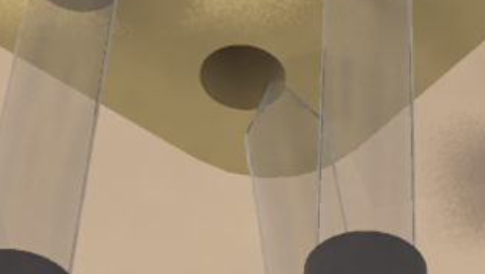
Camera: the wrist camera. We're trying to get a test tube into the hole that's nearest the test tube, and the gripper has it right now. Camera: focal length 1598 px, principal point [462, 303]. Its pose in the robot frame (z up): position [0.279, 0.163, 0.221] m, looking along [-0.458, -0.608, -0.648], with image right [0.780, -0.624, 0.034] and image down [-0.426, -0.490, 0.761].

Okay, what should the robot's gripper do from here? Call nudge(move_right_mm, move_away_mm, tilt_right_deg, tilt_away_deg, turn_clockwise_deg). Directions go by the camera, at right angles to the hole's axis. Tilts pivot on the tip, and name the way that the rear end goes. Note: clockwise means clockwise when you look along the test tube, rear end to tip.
nudge(-3.6, 1.5, -9, 2, 0)

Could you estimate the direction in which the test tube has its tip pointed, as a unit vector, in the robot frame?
[-0.14, 0.08, -0.99]

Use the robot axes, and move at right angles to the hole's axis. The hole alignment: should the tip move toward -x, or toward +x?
-x

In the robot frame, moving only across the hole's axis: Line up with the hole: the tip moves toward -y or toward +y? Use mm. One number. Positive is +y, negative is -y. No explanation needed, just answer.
1.6

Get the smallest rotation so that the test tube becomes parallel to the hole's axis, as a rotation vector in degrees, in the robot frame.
[-5, -8, 0]
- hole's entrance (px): [243, 78]
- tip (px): [277, 88]
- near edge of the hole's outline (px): [245, 44]
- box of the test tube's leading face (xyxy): [267, 80, 288, 96]
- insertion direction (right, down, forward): [-0.03, -0.76, 0.65]
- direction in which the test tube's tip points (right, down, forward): [-0.19, -0.73, 0.65]
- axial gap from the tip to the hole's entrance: 2.9 mm
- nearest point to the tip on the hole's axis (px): [241, 96]
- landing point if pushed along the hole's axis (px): [279, 69]
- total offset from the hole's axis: 3.9 mm
